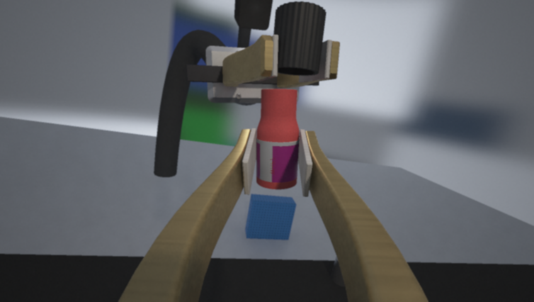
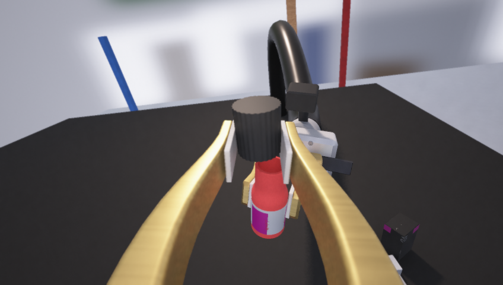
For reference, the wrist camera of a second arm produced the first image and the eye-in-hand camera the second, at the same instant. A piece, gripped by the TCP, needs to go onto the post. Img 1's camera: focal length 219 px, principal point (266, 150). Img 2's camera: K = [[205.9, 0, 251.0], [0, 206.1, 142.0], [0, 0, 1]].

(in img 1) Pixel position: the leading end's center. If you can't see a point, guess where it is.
(294, 71)
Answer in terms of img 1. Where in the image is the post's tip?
(279, 89)
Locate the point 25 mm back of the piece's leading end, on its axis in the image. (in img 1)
(300, 17)
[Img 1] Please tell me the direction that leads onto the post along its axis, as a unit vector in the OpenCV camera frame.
[-0.02, 0.97, 0.24]
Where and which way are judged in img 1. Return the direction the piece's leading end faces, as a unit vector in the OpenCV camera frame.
[-0.09, 0.98, 0.19]
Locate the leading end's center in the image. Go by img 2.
(259, 149)
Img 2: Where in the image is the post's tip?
(271, 164)
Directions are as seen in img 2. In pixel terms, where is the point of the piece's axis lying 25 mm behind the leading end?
(256, 107)
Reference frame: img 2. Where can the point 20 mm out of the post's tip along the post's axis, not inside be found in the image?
(273, 133)
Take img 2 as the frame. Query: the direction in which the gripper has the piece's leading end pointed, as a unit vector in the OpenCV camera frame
[0.08, 0.85, 0.52]
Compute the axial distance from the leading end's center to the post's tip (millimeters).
8.9 mm
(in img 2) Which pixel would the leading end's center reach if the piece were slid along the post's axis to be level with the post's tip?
(259, 162)
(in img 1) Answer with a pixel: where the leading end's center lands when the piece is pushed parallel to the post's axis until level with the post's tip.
(293, 89)
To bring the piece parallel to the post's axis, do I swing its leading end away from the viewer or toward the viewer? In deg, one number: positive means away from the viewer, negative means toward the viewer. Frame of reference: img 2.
-2
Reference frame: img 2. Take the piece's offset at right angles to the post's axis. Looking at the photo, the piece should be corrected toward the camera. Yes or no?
Yes
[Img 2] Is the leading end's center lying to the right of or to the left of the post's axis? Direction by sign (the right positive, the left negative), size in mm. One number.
-7.2
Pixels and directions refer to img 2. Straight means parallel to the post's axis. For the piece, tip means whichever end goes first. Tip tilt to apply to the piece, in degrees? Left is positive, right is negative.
+5°
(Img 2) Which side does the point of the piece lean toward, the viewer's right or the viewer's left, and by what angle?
The viewer's right, 5°
